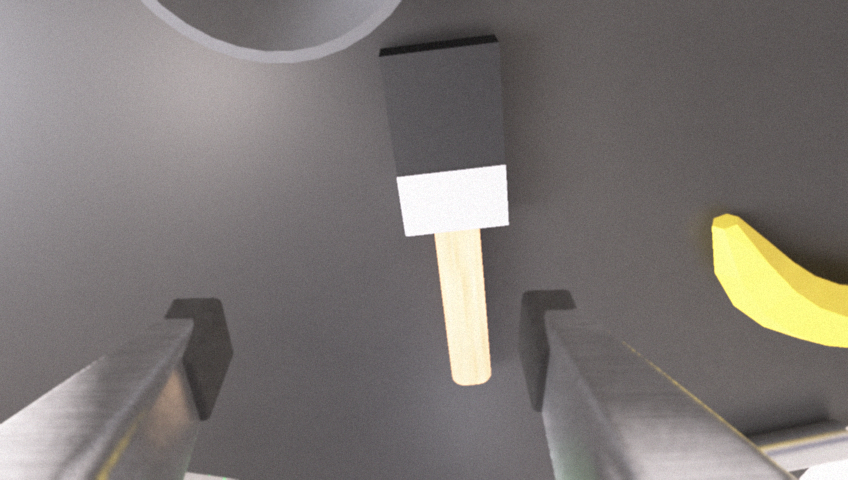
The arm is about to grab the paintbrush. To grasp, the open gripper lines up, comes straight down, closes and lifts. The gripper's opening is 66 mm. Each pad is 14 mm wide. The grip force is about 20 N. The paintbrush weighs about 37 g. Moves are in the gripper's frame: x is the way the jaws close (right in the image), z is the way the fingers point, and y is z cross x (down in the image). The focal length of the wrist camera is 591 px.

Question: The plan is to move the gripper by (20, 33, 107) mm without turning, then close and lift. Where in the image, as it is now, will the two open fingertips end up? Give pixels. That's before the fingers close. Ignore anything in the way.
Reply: (358, 219) and (519, 215)

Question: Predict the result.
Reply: It's held firmly, and lifts cleanly.

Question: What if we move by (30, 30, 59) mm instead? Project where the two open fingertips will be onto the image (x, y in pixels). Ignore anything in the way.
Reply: (378, 280) and (572, 275)

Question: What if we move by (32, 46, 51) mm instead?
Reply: (386, 332) and (578, 328)

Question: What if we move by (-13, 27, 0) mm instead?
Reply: (197, 412) and (461, 405)

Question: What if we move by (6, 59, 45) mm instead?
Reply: (311, 376) and (503, 372)

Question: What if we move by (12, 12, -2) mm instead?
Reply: (284, 371) and (566, 364)

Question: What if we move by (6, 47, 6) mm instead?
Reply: (287, 443) and (525, 436)
